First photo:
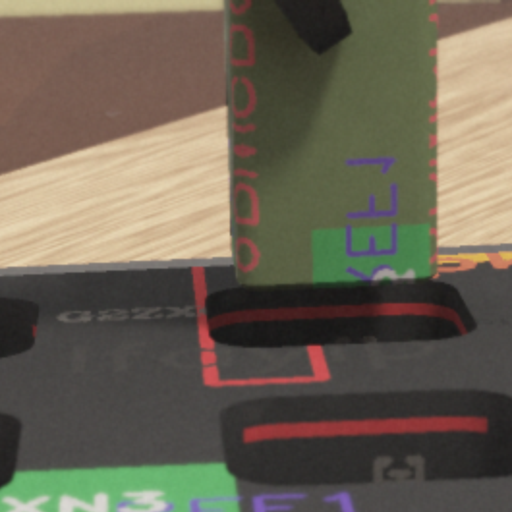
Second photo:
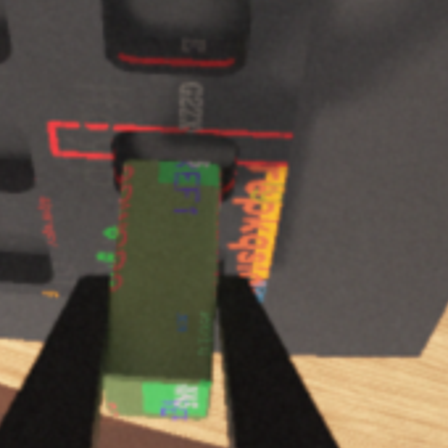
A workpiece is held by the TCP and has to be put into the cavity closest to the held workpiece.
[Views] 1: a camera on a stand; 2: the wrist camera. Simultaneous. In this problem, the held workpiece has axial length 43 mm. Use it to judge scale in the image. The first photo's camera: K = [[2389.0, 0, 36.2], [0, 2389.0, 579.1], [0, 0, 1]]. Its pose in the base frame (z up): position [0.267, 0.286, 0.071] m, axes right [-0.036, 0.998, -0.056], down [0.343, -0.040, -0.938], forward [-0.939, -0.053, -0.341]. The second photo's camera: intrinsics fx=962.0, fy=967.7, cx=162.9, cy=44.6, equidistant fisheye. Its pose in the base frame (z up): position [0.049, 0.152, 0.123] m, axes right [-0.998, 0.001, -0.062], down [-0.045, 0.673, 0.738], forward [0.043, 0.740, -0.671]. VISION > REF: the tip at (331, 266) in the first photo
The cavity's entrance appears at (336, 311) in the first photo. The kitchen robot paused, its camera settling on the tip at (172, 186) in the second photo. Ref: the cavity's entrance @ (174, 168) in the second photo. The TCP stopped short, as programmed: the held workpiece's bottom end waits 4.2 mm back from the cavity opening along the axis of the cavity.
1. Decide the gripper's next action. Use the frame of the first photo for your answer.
It's lined up and straight, so slide it straight in.

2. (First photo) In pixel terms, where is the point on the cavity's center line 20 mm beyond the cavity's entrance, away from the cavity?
(333, 90)

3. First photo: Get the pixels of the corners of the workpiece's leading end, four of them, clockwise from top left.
(237, 251), (411, 243), (431, 282), (245, 291)

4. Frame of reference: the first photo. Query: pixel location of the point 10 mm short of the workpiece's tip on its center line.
(329, 156)

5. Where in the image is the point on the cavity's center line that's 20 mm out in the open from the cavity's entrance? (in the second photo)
(168, 260)

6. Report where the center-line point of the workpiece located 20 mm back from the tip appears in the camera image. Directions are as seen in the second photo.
(165, 280)

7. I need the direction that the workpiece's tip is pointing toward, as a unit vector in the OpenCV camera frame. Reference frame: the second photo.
[0.06, -0.74, 0.67]

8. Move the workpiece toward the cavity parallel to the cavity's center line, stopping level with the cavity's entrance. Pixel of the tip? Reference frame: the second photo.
(173, 167)

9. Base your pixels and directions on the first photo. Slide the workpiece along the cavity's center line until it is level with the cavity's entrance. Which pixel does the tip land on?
(331, 312)

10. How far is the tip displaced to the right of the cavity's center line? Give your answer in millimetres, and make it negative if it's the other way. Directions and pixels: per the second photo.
0
